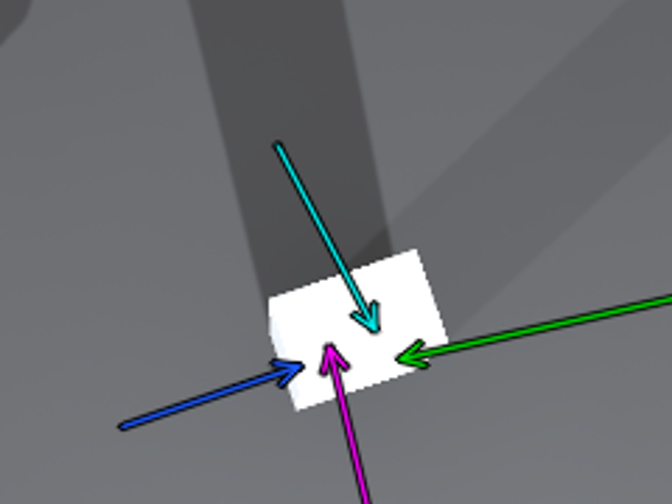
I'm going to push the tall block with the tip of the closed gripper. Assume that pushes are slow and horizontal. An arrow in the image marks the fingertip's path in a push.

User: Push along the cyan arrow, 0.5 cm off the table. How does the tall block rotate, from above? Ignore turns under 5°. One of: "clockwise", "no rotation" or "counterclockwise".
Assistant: clockwise
